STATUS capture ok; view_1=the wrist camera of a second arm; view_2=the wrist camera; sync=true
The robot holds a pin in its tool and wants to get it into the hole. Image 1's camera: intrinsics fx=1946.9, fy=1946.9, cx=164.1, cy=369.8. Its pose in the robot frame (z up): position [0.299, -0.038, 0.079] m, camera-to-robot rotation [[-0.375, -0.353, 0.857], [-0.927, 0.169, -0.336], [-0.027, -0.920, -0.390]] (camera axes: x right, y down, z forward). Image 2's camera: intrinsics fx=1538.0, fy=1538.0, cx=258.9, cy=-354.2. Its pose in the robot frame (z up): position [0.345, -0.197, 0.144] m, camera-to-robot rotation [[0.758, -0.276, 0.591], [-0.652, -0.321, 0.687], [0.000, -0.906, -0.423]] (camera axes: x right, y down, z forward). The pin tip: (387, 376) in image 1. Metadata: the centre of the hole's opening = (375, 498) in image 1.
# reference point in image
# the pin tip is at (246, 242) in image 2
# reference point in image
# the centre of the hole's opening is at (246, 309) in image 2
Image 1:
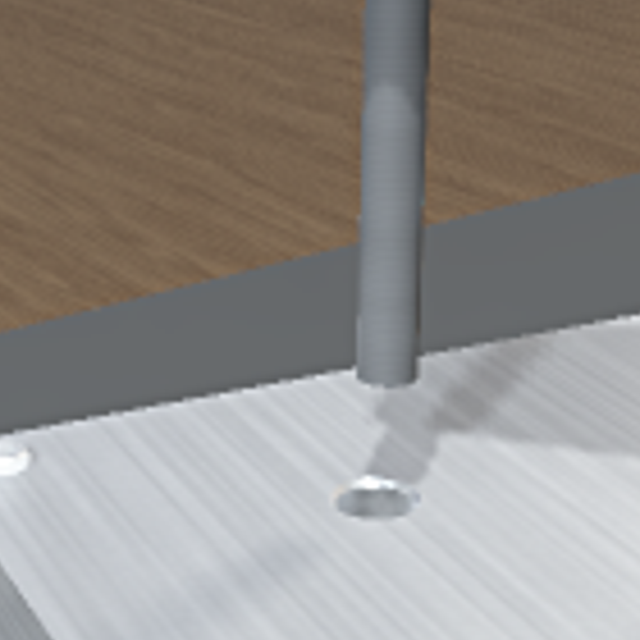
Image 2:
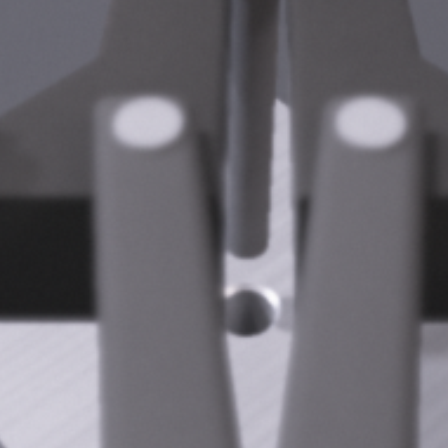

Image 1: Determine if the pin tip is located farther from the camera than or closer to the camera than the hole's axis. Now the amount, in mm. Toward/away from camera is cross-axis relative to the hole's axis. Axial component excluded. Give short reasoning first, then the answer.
Image 1: tip at (387, 376), hole at (375, 498)
Image 2: tip at (246, 242), hole at (246, 309)
Let g be the gap along the axis, d the offset away from image 1's camera, and s the offset to the right in image 1
s ≈ 0.8 mm
In image 1 it looks 9.6 mm out along the axis: 0.89 g + 0.45 d = 9.6
In image 2 it looks 0.0 mm across the axis (right is positive): 0.98 d + 0.2 s = 0.0
Solving: g = 10.9 mm, d = -0.2 mm
Answer: Closer, 0.2 mm

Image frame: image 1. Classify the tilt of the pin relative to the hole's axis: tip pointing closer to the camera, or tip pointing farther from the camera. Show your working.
If it were straight, the pin would be seen about 67° from end-on
It's seen about 68° from end-on
Its upper end leans 68 - 67 = 1° farther from the camera, so its tip points closer to the camera
Answer: Closer

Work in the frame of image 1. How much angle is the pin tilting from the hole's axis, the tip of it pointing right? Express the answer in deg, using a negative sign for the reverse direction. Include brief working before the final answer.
Tip at (387, 376)
20 mm back along its center line: (394, 126)
If it were straight, that would be at (391, 128)
The difference has a component of 2.3 px right
At about 13.53 px/mm, that's 2.3 / 13.53 = 0.2 mm
Its upper end leans asin(0.2 / 20) = 1° that way, so its tip points left
Answer: -1
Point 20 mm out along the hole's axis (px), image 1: (379, 264)
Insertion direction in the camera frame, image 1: [0.03, 0.92, 0.39]
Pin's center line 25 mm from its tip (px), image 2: (253, 55)
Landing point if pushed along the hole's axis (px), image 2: (246, 315)
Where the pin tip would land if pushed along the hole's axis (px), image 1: (384, 499)

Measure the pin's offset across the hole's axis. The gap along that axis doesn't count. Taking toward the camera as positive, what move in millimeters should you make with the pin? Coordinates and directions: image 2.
-0.8 mm
